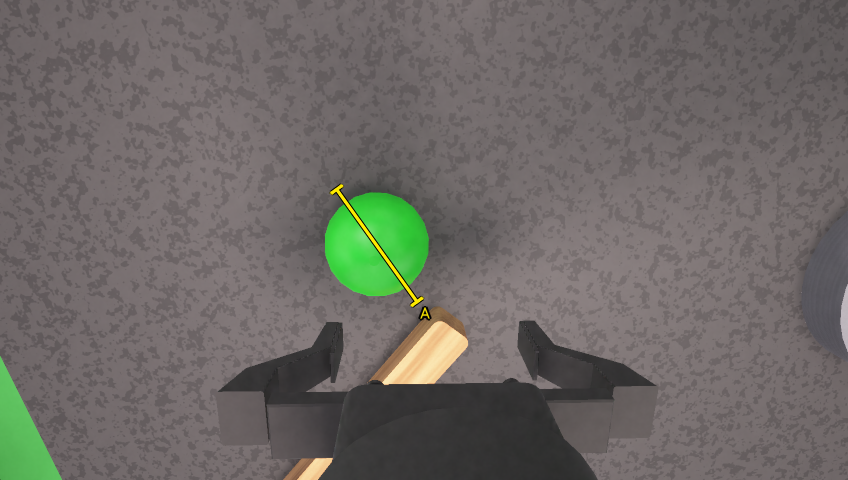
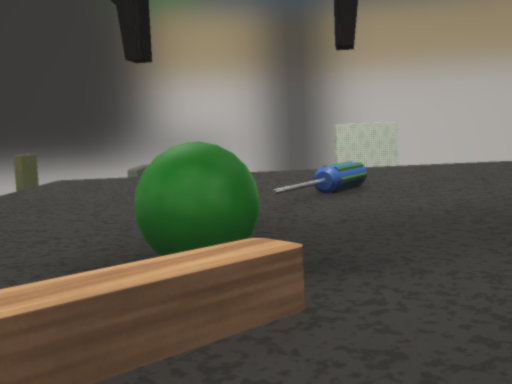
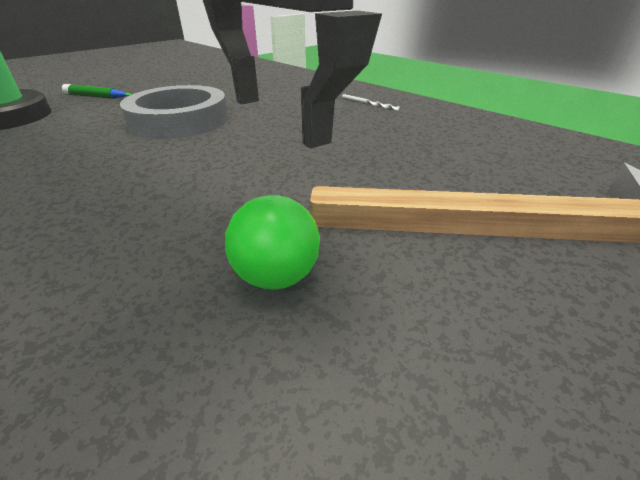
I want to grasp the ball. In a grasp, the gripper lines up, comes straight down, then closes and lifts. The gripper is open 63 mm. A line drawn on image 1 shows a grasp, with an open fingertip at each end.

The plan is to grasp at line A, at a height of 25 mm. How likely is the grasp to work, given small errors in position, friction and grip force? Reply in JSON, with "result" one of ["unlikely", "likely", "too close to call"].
{"result": "likely"}
